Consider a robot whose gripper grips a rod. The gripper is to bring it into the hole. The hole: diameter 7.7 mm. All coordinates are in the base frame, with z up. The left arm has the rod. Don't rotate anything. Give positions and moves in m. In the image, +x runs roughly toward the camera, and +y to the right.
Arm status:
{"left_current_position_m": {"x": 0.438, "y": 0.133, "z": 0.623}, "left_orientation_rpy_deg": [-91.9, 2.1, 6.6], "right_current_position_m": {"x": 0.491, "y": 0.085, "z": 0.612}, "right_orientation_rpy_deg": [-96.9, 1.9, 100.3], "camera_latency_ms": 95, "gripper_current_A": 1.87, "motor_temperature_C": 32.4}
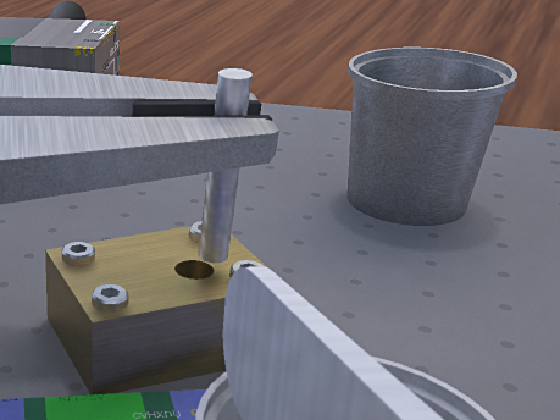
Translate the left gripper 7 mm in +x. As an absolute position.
{"x": 0.445, "y": 0.133, "z": 0.623}
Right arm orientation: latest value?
[-96.9, 1.9, 100.3]
